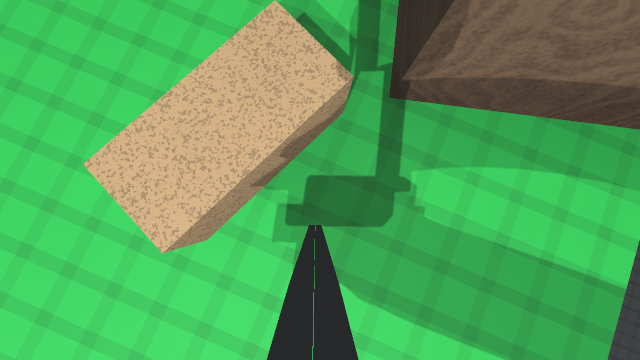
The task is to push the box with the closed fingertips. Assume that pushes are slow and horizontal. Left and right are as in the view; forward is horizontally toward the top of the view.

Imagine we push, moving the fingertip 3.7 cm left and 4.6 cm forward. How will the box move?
It slides along with almost no turn.

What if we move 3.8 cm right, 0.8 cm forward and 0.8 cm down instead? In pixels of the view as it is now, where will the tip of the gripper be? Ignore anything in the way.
[379, 213]

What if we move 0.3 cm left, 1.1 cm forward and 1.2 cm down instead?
[309, 208]
